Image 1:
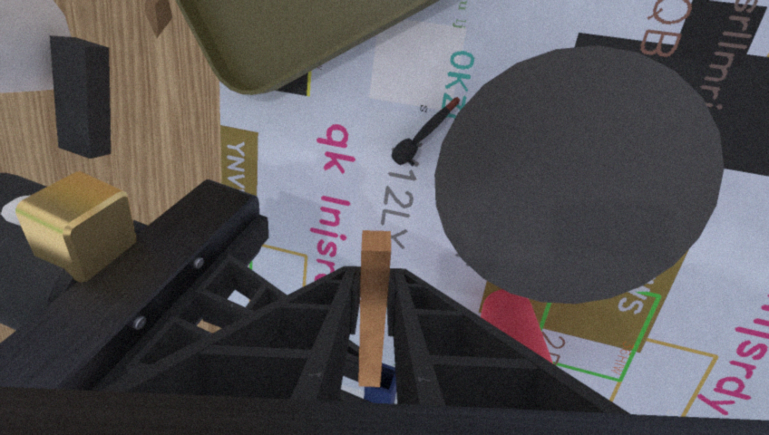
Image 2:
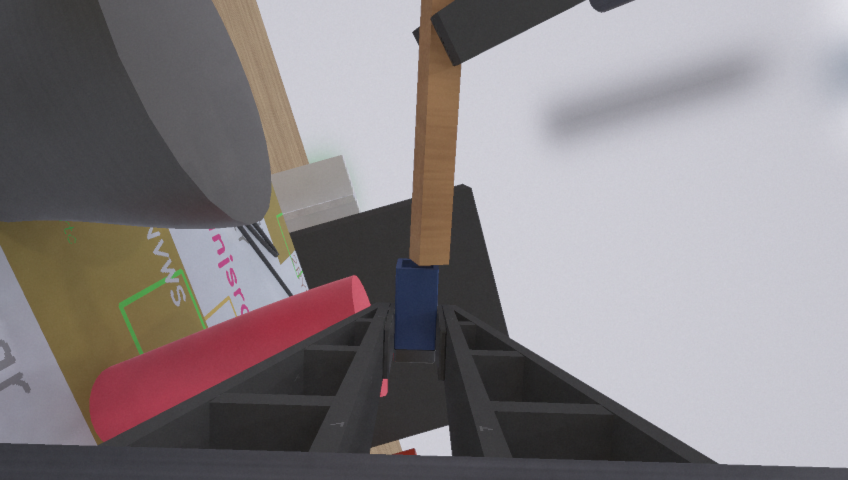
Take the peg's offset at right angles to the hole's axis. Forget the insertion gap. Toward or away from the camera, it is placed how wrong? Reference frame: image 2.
Too much toward the camera

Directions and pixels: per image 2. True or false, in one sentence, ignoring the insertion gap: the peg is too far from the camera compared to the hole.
False, it is not too far from the camera.

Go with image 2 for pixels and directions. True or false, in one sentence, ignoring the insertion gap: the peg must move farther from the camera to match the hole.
True, it must move farther from the camera.

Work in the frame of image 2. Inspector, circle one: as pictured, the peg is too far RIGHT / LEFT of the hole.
Right

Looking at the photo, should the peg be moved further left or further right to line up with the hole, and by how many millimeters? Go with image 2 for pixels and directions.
Further left, 3 mm
